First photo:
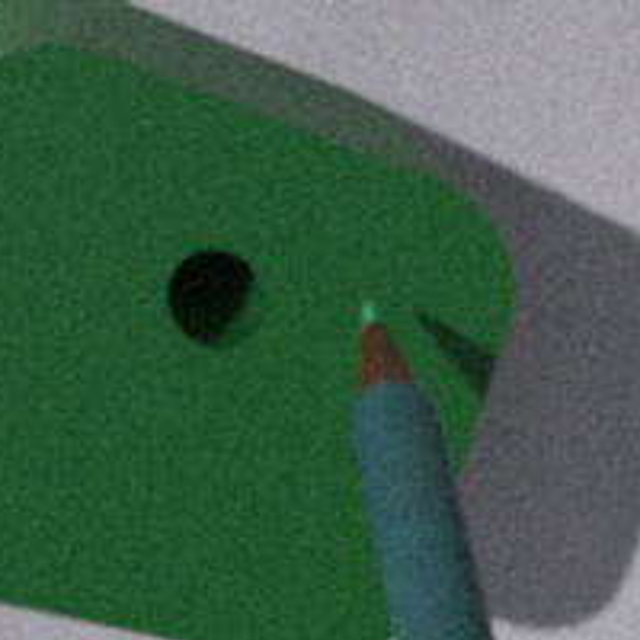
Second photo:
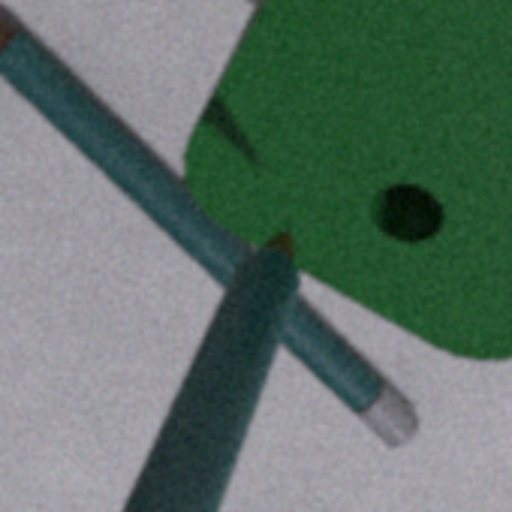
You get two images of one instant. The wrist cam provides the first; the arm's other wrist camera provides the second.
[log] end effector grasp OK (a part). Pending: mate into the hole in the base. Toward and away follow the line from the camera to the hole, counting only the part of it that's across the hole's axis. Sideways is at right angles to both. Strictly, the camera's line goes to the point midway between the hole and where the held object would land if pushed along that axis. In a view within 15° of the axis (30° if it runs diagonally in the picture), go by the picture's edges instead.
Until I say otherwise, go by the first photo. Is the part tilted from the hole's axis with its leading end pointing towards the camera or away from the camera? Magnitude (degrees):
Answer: 16° towards
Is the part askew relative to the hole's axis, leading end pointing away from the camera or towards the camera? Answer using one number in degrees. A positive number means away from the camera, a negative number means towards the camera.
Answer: -16
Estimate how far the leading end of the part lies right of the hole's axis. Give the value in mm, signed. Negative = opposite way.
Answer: 13.7
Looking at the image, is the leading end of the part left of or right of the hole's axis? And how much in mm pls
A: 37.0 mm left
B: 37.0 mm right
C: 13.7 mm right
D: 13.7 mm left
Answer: C
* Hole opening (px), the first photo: (217, 300)
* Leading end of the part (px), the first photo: (368, 303)
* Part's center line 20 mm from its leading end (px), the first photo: (397, 427)
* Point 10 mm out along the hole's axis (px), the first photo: (229, 328)
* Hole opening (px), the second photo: (407, 213)
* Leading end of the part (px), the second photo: (289, 226)
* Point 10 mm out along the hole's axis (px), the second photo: (391, 261)
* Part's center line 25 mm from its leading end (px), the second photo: (258, 301)
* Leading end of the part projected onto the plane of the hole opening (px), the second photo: (302, 193)
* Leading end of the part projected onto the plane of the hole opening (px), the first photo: (356, 284)
